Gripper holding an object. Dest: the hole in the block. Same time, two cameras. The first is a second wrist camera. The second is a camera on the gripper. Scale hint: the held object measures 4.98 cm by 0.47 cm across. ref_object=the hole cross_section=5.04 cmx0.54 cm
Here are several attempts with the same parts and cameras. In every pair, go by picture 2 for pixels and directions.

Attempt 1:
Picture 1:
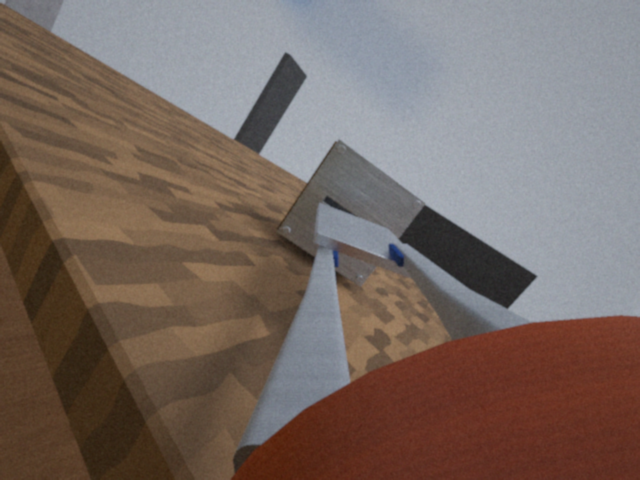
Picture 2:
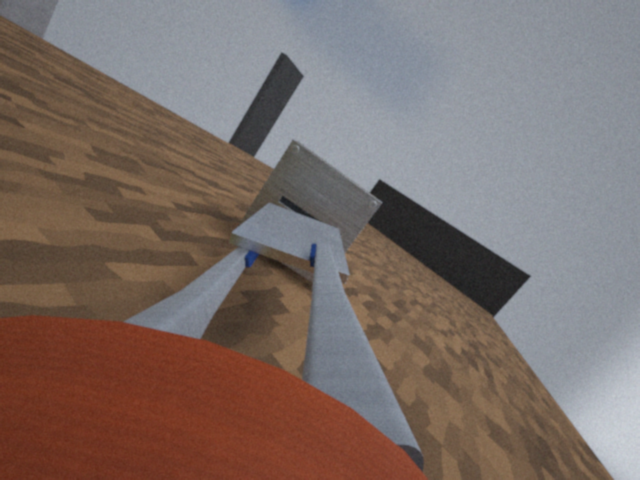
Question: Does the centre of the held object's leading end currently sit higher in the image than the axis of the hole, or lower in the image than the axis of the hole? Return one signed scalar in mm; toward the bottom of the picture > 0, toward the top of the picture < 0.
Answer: -3

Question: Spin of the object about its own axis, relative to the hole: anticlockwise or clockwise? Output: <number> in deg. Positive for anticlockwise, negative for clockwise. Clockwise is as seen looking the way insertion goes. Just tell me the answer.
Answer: 14

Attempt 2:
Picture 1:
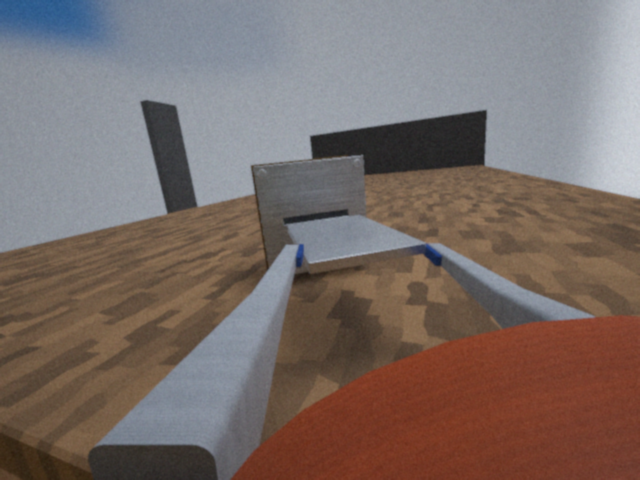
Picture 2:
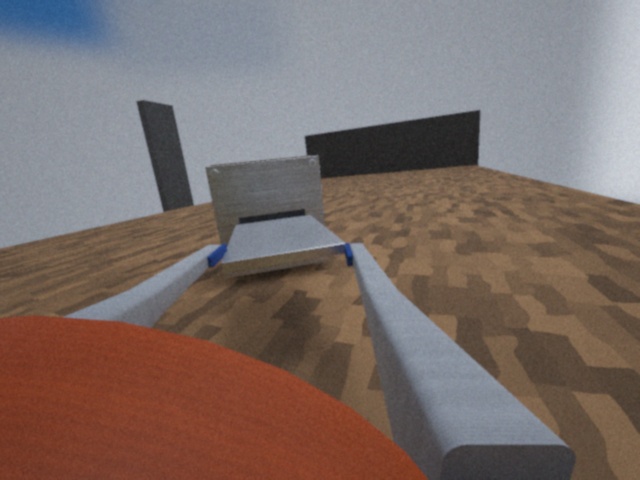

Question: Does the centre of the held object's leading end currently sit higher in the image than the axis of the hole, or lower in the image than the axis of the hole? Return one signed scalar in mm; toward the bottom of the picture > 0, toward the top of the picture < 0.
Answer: 0

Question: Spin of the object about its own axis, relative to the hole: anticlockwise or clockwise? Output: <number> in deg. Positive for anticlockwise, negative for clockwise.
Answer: 0

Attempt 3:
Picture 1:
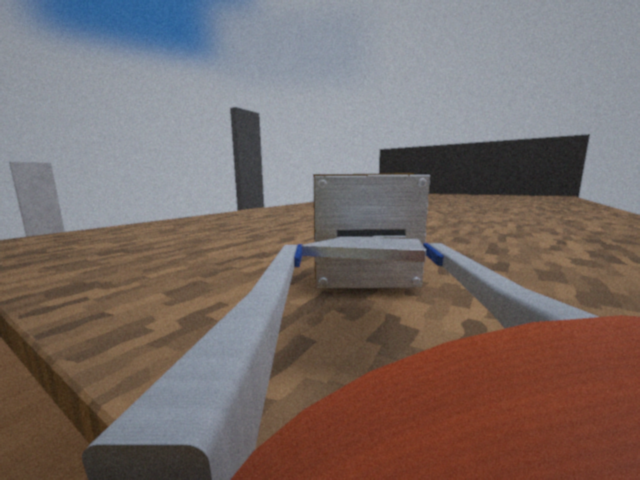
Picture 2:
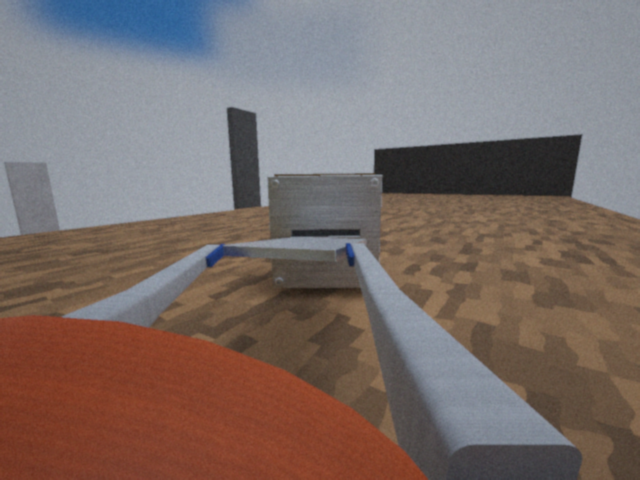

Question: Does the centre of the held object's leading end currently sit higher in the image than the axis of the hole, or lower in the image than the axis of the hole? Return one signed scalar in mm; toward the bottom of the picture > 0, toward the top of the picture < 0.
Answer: 2

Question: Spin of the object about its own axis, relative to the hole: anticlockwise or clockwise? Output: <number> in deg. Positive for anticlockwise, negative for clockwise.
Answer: 0

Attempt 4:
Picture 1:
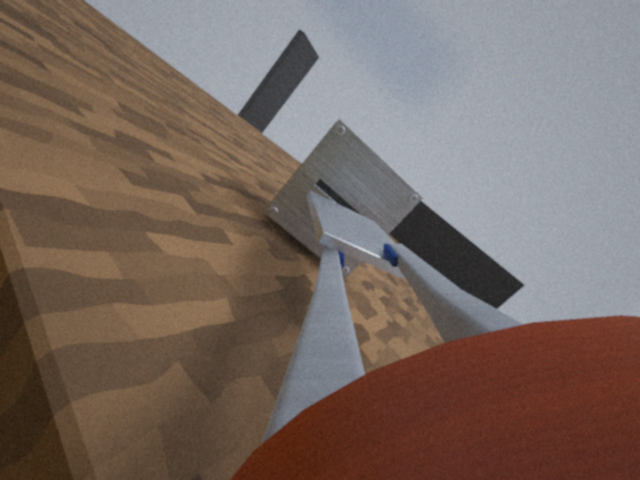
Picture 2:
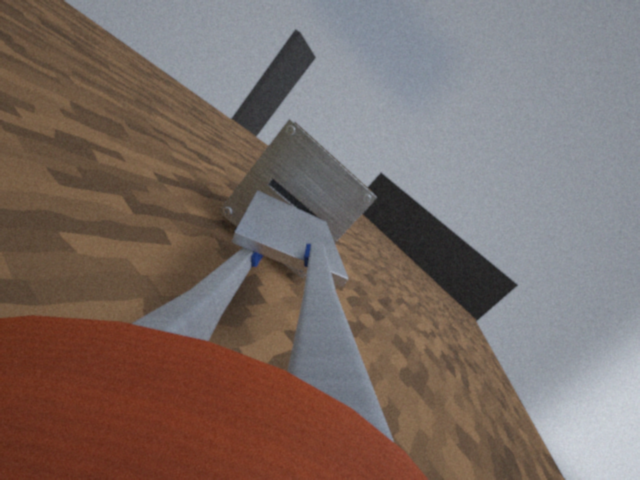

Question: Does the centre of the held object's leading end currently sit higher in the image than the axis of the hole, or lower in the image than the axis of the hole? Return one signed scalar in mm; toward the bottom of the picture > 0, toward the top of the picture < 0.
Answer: 1

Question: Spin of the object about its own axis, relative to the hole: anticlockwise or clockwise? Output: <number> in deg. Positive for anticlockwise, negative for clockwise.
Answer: 14

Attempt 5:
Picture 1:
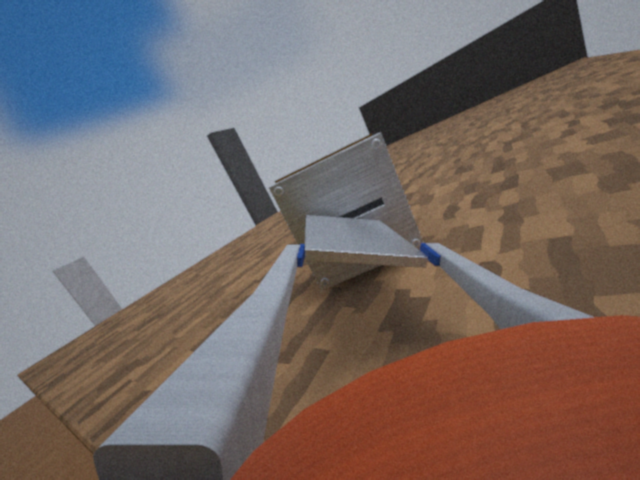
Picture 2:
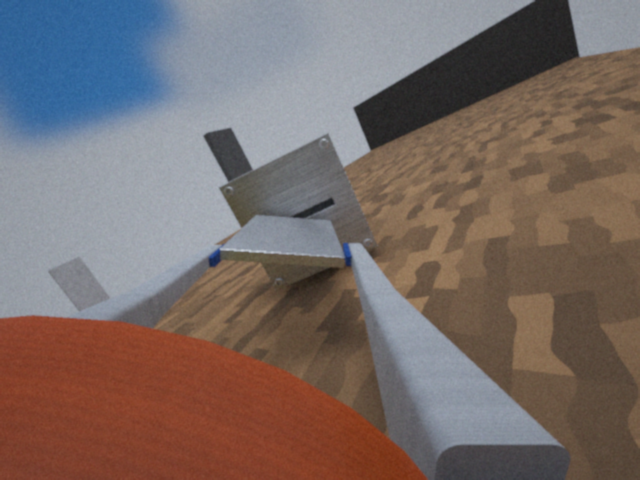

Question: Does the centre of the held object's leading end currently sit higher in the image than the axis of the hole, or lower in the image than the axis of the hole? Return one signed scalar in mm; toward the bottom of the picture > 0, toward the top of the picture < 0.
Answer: 2

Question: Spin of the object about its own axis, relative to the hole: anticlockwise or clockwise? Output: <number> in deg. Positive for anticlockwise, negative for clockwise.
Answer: -30
